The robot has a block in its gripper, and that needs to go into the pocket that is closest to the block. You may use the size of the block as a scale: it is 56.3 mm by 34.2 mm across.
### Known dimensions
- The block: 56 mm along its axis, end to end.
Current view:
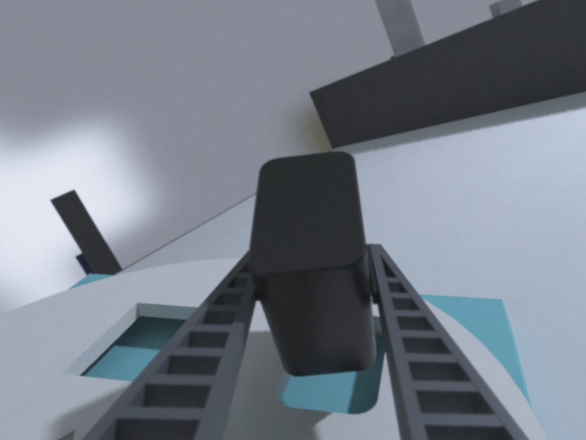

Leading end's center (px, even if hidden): (327, 309)
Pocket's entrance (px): (337, 355)
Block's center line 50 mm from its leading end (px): (308, 216)
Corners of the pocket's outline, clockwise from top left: (310, 311), (390, 316), (375, 417), (269, 404)
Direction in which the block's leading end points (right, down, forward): [0.11, 0.74, 0.67]
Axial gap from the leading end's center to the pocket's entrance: 18.5 mm

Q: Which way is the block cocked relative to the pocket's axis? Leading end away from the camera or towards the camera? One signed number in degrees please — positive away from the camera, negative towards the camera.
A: 21

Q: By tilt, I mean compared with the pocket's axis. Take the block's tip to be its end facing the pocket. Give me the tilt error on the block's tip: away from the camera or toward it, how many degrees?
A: Away from the camera, 21°

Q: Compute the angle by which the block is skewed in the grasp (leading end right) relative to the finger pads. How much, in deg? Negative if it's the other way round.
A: 9

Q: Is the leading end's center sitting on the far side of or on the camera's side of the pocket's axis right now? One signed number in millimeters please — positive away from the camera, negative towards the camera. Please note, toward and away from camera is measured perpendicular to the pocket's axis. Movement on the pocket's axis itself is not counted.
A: 4.9

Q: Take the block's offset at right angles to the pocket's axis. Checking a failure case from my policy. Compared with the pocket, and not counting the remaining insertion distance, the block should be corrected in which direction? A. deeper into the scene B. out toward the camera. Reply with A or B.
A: B

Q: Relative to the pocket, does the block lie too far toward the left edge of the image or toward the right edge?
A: It lies too far toward the left edge.

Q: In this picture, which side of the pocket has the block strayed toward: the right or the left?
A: It has strayed toward the left.

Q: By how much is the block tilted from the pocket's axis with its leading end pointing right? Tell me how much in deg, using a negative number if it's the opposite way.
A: 5

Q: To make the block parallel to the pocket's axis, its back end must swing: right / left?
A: Right

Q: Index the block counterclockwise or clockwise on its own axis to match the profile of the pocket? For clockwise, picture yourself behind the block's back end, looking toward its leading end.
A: Clockwise

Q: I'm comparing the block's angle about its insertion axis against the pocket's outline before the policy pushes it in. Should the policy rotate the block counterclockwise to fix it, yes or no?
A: No.
